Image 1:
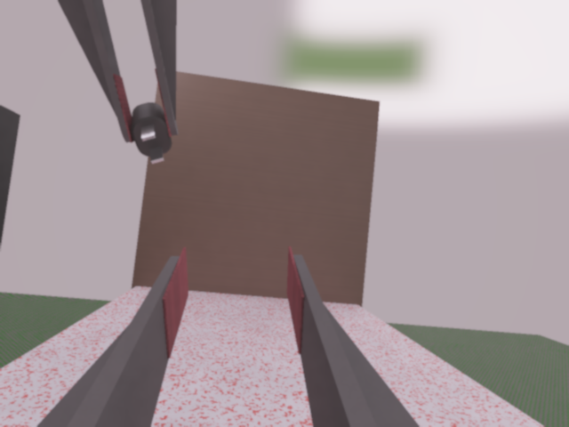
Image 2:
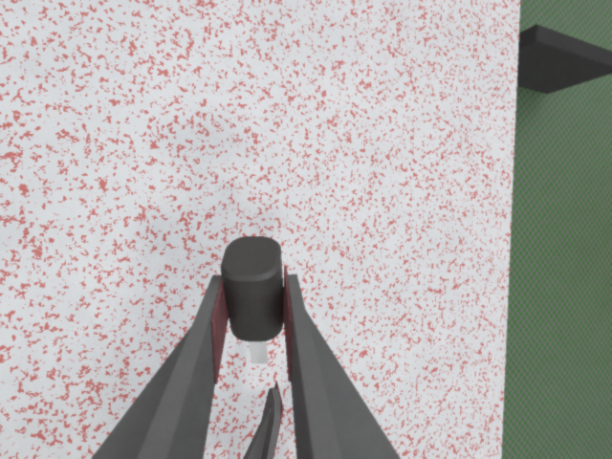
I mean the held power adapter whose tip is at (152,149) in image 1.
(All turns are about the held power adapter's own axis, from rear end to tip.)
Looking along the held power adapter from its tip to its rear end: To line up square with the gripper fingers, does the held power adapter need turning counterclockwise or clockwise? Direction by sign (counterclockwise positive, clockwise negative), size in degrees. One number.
-5
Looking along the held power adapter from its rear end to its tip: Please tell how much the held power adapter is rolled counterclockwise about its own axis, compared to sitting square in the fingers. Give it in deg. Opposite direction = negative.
-5
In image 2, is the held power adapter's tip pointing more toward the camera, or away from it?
Away
